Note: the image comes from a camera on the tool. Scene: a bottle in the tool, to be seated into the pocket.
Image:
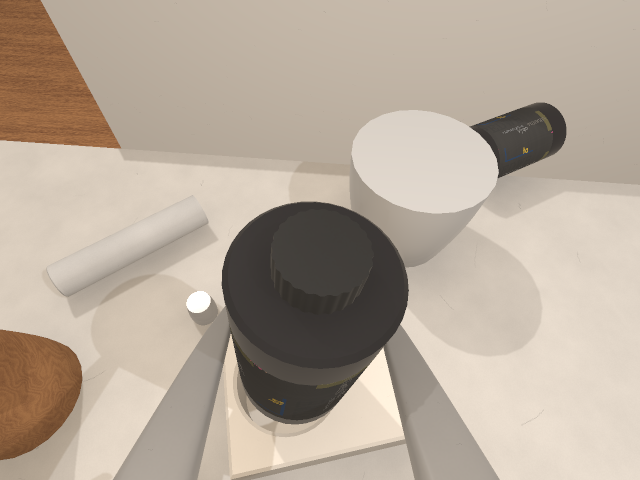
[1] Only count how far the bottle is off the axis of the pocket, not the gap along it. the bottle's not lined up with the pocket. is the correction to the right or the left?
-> to the left
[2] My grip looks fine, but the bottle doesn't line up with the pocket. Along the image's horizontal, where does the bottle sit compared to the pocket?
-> To the right of it.
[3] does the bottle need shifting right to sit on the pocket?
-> no
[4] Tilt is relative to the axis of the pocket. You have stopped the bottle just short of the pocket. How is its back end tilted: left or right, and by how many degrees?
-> Right, 5°
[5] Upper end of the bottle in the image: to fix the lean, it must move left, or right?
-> left
